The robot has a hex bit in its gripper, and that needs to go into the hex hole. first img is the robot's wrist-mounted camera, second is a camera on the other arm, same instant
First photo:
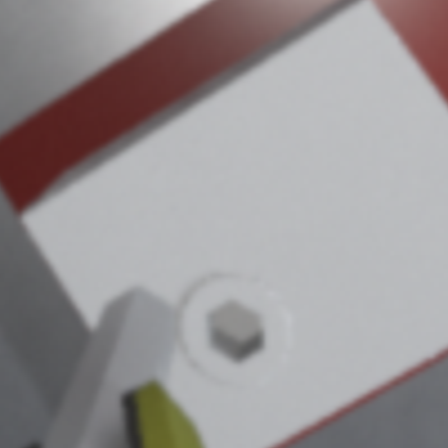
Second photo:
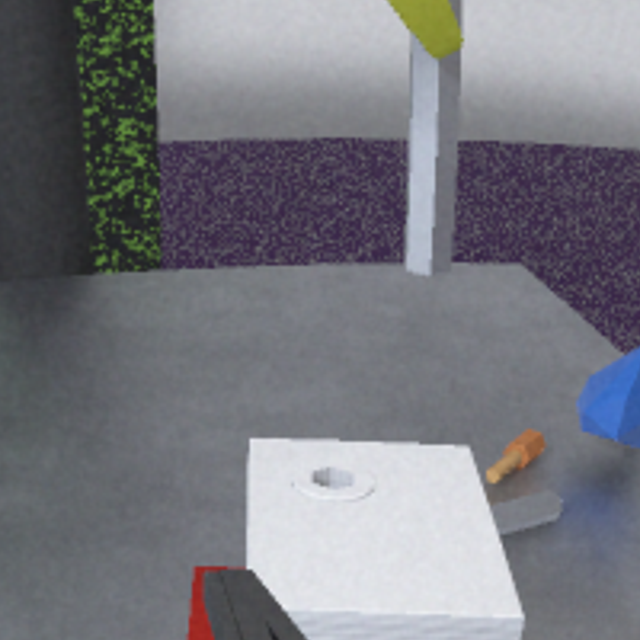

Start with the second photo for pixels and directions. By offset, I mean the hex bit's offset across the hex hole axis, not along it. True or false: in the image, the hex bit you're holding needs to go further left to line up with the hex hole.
True

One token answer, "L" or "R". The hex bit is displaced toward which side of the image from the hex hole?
R

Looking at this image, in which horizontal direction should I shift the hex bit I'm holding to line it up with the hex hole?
To the left.

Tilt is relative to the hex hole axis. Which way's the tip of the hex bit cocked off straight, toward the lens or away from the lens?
Away

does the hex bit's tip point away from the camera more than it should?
yes

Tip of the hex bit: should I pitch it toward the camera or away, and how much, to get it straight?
Toward, 2°
